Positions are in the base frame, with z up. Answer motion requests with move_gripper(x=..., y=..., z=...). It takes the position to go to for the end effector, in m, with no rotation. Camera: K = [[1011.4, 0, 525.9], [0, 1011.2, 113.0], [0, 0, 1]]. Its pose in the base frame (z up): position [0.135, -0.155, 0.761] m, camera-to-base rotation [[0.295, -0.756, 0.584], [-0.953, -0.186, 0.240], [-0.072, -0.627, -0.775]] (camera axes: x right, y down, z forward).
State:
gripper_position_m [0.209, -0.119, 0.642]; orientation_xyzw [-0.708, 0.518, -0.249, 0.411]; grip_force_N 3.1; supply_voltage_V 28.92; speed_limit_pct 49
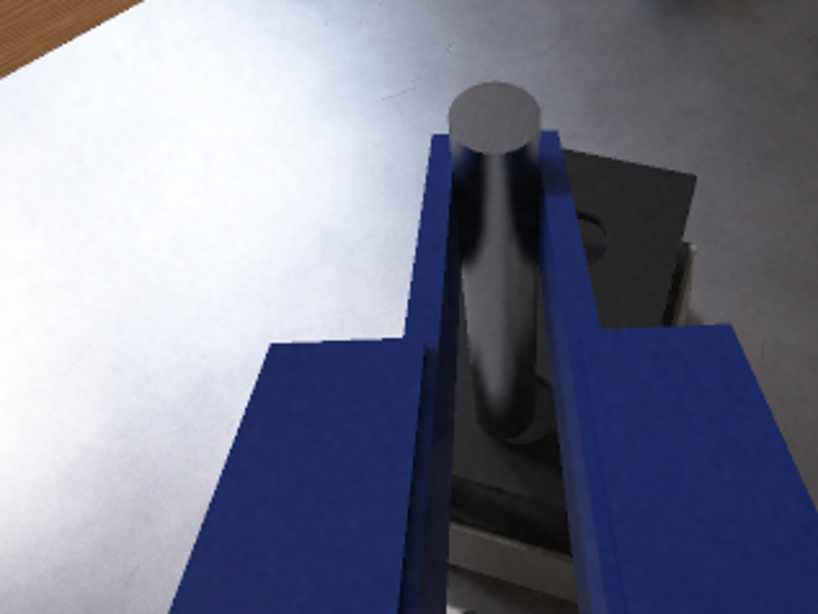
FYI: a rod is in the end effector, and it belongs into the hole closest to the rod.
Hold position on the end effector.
move_gripper(x=0.209, y=-0.119, z=0.642)

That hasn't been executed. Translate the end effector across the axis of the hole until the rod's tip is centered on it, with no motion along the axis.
move_gripper(x=0.211, y=-0.121, z=0.642)
